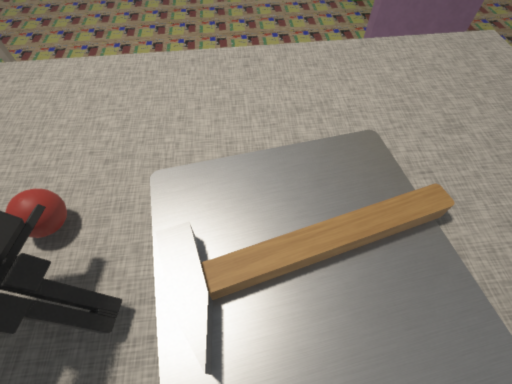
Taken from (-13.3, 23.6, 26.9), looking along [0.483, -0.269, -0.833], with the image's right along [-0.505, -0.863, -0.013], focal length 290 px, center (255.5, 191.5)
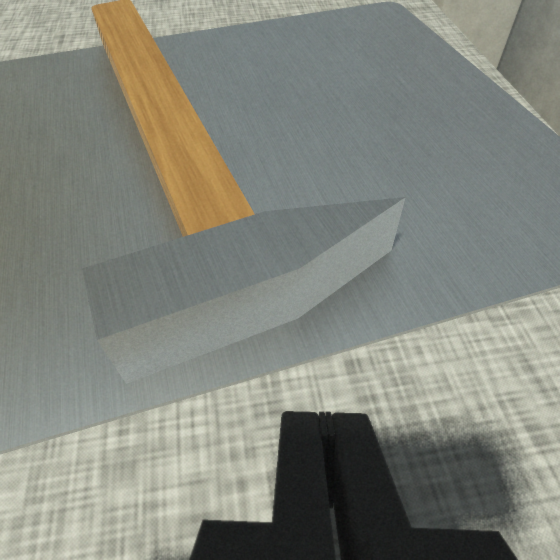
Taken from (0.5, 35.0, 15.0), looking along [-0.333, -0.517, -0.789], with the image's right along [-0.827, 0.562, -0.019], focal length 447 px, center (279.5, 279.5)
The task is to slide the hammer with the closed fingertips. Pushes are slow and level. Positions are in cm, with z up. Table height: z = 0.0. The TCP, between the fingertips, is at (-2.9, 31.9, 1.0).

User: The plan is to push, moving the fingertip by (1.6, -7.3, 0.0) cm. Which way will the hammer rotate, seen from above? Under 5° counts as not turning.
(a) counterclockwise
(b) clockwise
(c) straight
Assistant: b

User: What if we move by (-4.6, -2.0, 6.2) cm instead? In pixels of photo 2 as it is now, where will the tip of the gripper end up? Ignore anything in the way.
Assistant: (434, 197)
